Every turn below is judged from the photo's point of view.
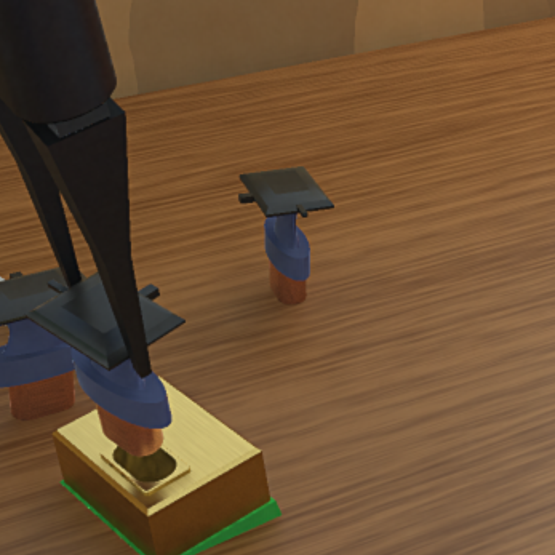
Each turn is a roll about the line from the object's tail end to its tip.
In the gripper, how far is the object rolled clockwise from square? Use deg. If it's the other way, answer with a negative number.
-13
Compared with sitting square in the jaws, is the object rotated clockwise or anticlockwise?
anticlockwise
